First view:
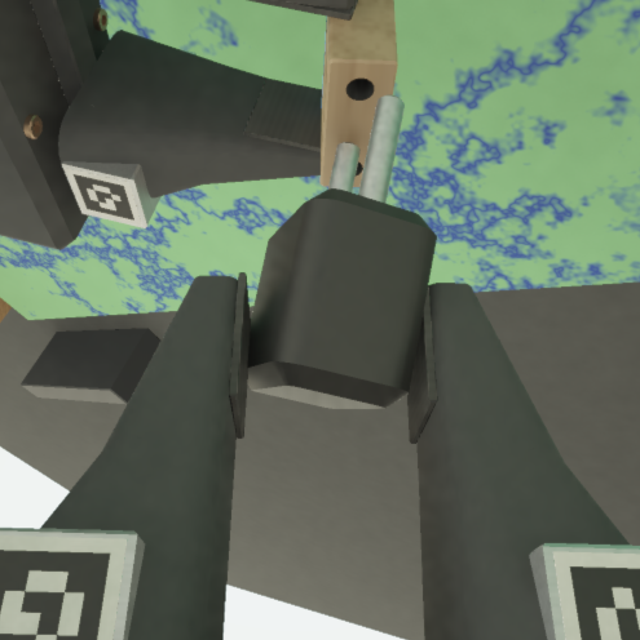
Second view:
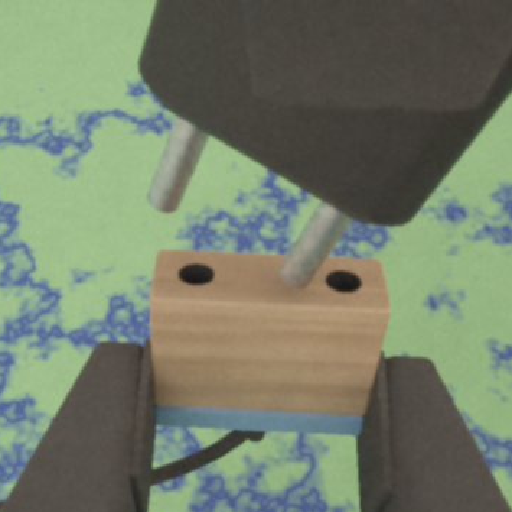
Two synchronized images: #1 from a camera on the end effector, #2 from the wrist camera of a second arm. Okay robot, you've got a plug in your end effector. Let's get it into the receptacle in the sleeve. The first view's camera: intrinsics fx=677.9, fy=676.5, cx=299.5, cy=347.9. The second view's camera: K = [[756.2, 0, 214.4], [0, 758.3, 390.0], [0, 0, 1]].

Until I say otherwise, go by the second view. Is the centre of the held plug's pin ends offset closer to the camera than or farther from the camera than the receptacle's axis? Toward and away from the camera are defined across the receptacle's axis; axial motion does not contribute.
farther
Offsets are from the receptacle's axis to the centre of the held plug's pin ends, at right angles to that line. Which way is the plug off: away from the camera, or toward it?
away
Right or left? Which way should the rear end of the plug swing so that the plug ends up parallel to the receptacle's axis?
left
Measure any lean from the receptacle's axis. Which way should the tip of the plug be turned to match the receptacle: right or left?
Right
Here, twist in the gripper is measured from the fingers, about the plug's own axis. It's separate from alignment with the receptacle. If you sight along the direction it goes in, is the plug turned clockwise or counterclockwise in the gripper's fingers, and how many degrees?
Clockwise, 16.0 degrees
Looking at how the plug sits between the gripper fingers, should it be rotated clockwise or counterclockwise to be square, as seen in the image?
Counterclockwise
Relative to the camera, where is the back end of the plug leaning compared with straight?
Toward the camera
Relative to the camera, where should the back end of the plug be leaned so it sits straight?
Away from the camera
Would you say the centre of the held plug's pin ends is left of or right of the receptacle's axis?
left
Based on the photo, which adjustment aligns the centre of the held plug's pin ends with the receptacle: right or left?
right
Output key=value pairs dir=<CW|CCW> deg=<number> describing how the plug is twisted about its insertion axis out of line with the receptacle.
dir=CW deg=17.7
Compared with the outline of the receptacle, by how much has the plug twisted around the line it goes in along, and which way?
Clockwise, 17.7°.
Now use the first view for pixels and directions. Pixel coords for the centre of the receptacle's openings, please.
(355, 131)
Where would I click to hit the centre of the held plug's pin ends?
(368, 125)
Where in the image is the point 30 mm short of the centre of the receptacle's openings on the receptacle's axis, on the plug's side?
(357, 270)
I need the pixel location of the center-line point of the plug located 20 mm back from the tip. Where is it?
(346, 236)
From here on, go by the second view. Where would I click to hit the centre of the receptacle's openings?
(269, 277)
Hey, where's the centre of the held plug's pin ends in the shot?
(227, 240)
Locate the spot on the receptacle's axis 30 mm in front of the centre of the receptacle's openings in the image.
(293, 36)
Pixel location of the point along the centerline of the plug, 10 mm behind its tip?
(257, 182)
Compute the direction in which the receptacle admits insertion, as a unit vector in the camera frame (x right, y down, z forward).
[-0.03, 0.70, 0.71]
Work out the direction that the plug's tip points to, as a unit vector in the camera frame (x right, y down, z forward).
[-0.34, 0.52, 0.79]
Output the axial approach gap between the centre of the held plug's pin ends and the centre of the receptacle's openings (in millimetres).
4.2
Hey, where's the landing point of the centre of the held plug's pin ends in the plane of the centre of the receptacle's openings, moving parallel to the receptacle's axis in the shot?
(226, 267)
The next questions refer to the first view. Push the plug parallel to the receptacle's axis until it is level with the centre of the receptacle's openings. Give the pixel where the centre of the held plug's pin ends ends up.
(368, 107)
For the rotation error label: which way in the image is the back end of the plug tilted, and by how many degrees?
Left, 12.0°
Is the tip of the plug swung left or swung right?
It's swung right.
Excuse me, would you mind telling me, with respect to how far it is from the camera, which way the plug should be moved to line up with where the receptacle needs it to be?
Farther from the camera
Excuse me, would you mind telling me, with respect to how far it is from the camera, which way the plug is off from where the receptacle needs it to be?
Too near the camera
